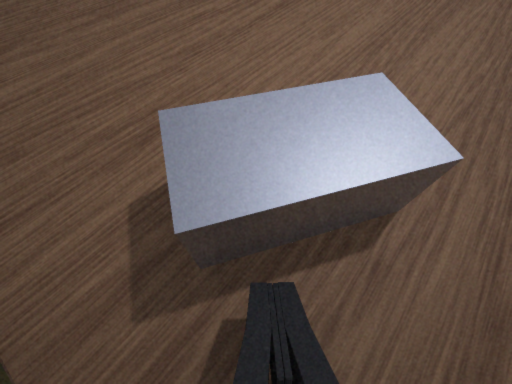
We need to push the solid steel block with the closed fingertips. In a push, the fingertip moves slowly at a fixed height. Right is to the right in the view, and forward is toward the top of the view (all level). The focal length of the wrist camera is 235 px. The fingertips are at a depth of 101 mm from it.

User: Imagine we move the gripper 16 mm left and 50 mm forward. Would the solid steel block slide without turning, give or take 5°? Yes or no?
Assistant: No

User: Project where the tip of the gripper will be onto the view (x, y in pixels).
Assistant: (237, 198)

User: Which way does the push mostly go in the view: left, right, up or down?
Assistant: up

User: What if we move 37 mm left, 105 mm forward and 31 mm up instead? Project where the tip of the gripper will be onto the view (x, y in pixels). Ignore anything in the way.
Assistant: (201, 81)

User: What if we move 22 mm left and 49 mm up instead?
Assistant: (200, 275)

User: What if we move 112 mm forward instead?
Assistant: (265, 117)

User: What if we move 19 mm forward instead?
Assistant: (270, 256)
